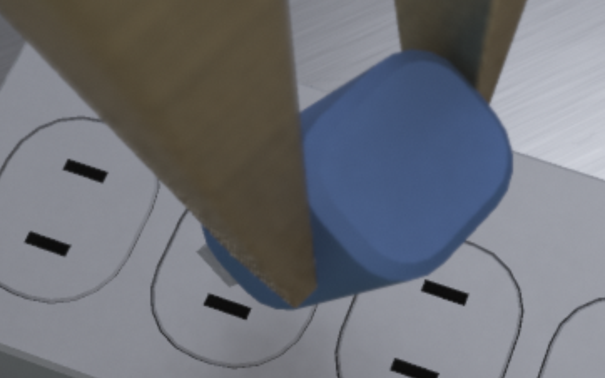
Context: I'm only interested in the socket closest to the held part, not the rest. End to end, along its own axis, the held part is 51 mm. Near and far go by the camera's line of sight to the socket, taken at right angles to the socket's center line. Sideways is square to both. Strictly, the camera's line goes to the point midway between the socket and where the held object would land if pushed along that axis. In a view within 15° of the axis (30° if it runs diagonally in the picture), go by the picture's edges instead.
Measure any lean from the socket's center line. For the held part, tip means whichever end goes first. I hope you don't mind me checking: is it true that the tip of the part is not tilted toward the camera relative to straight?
Yes
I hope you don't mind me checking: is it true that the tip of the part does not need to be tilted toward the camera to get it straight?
No
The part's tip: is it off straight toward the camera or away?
Away, by 23°.
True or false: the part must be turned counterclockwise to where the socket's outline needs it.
True
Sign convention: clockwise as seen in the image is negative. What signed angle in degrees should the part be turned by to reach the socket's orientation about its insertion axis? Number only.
21
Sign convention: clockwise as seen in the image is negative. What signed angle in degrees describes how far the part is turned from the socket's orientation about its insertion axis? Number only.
-21
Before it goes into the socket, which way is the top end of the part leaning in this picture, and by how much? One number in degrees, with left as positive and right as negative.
-20°
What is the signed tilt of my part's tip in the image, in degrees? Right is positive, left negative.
-20°
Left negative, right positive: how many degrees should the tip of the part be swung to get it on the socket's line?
20°
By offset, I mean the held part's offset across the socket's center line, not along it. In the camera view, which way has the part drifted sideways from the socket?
To the right
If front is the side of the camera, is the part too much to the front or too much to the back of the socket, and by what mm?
Too much to the front, 3.1 mm.
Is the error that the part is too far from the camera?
No
